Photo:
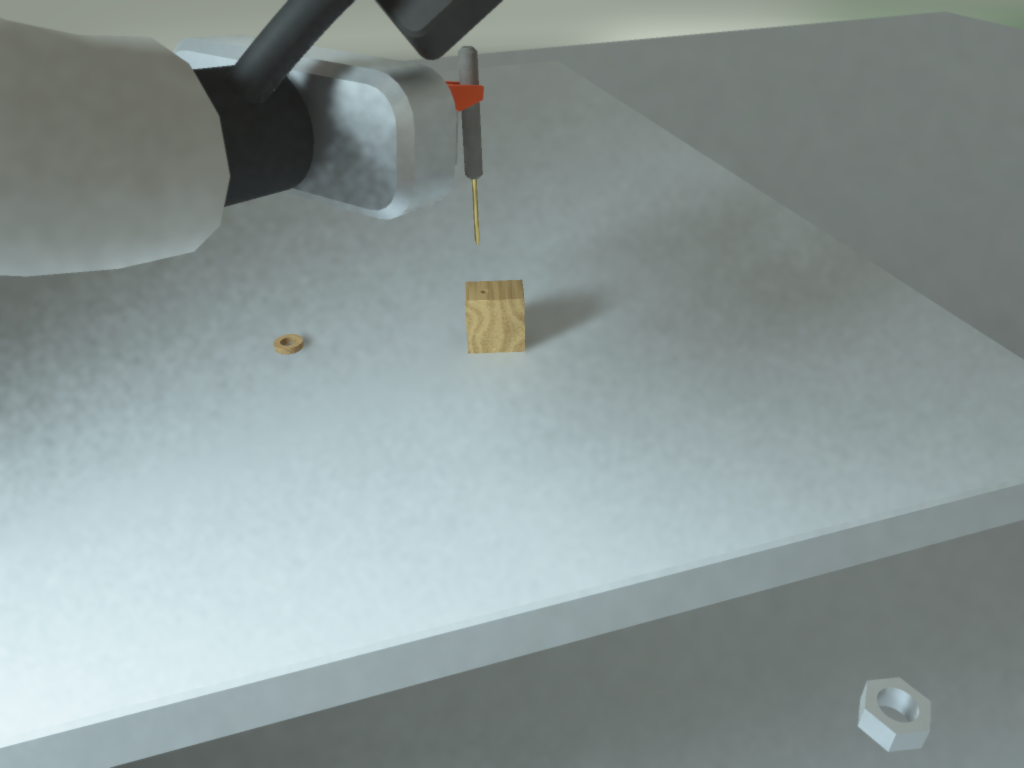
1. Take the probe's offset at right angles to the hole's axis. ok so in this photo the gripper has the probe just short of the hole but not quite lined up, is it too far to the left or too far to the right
too far to the left

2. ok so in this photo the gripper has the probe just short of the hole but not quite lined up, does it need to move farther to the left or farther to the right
farther to the right

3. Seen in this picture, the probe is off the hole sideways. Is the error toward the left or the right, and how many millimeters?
Toward the left, 2.7 mm

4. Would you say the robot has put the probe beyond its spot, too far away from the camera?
Yes

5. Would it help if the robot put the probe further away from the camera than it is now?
No
